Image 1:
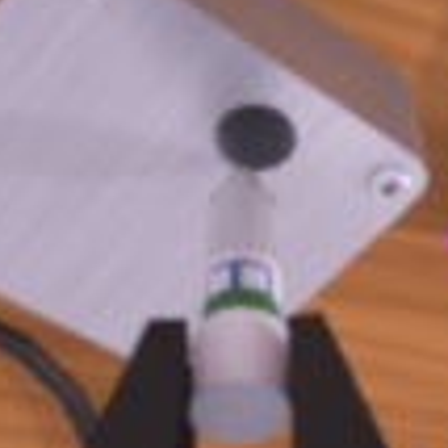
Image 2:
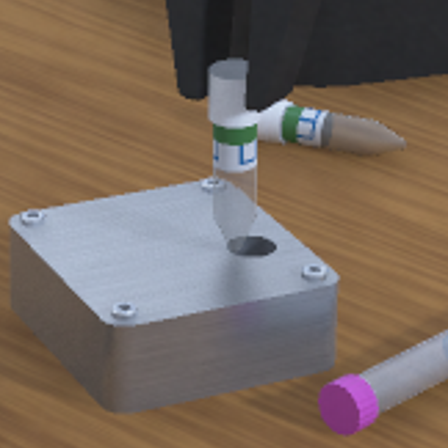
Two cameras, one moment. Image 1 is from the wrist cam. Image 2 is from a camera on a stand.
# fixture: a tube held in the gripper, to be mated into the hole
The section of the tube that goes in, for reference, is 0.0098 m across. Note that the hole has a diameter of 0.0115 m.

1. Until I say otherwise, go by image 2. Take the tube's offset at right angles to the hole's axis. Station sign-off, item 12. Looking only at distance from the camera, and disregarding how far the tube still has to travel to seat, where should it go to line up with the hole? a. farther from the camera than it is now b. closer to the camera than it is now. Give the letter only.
a
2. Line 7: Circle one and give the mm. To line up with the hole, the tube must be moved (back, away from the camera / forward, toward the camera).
Back, away from the camera, 3.7 mm
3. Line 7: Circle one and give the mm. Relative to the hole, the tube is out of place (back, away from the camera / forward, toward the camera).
Forward, toward the camera, 3.7 mm
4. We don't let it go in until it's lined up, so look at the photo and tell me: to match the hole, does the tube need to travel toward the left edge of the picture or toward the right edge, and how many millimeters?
Toward the right edge, 3.8 mm
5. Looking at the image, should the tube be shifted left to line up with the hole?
No
